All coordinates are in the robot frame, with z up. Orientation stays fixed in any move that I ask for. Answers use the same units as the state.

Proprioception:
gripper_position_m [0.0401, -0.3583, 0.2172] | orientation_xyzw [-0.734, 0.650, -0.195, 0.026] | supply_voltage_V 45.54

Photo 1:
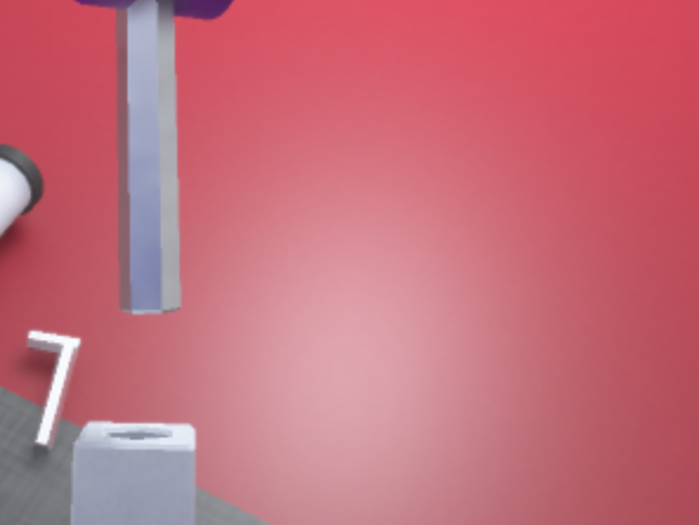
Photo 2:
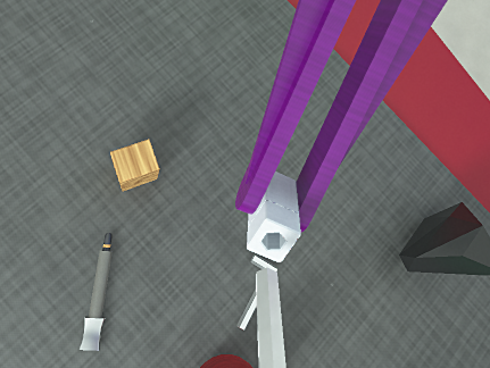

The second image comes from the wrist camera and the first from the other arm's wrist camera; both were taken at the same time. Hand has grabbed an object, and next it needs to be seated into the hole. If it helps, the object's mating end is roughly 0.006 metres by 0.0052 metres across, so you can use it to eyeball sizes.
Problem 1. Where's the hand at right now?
[0.0401, -0.3583, 0.2172]
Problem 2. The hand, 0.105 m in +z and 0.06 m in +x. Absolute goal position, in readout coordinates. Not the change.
[0.1001, -0.3583, 0.3222]
